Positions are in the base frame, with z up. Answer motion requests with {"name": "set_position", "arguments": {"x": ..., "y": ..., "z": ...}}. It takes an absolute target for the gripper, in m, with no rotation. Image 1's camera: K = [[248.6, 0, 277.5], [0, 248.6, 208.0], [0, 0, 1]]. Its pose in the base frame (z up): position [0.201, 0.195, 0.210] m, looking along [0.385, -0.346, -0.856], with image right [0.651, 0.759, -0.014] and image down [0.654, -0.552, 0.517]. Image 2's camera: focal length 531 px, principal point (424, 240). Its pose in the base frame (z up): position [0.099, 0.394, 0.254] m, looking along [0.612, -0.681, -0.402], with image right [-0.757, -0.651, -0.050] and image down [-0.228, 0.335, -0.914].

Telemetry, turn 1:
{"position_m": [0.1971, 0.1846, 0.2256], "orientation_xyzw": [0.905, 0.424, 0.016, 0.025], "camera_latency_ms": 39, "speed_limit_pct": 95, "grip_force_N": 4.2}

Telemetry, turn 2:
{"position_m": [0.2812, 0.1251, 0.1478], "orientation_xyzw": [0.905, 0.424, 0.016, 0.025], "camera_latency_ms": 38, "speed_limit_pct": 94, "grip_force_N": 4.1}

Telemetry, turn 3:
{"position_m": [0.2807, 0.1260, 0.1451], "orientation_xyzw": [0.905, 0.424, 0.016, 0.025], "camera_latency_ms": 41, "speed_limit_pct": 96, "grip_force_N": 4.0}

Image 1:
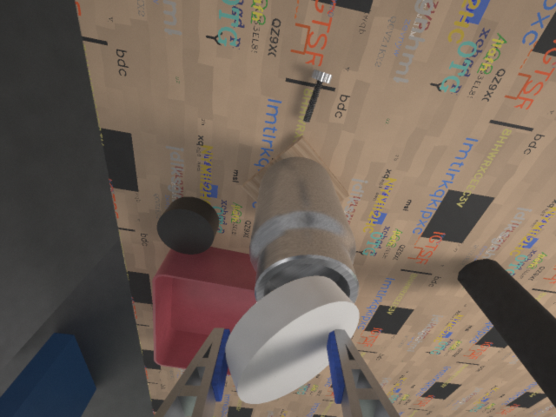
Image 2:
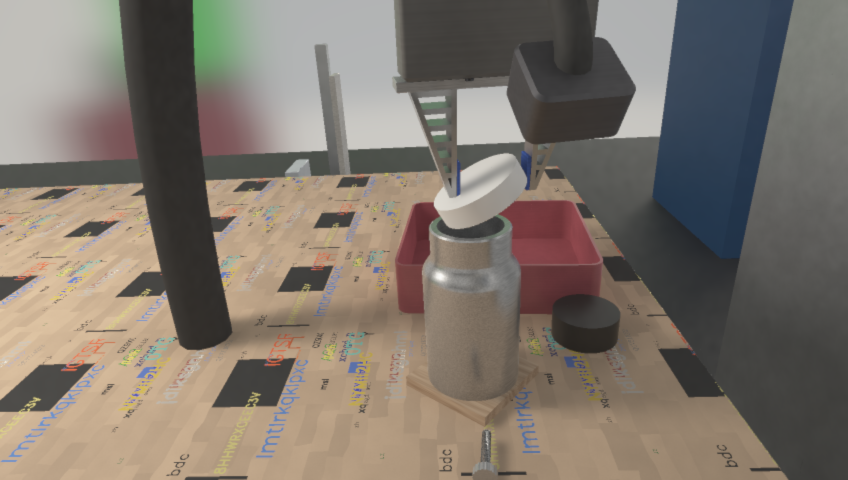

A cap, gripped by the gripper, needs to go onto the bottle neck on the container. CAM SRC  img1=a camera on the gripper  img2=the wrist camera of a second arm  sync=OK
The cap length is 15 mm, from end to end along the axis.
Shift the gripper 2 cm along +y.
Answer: {"name": "set_position", "arguments": {"x": 0.2807, "y": 0.1460, "z": 0.1451}}
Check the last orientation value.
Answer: [0.905, 0.424, 0.016, 0.025]
